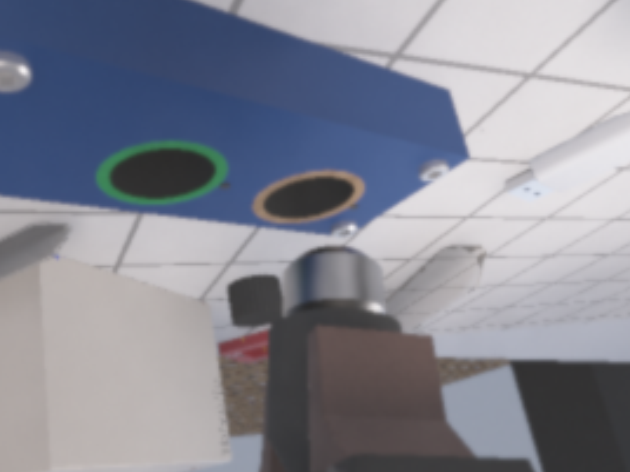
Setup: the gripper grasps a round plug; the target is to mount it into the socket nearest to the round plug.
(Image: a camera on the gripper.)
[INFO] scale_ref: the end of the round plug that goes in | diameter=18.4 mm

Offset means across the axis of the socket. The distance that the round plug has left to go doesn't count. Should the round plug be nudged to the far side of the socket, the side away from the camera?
Yes
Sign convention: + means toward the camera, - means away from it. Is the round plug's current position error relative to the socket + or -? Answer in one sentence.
The error is +.
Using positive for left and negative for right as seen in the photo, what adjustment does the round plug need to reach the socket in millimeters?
+1.9 mm
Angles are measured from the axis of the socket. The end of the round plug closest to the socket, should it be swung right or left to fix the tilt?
It should be swung left.
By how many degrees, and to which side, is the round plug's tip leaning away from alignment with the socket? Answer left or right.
9 degrees, right
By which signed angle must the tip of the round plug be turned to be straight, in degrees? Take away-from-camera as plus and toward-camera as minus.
-6°
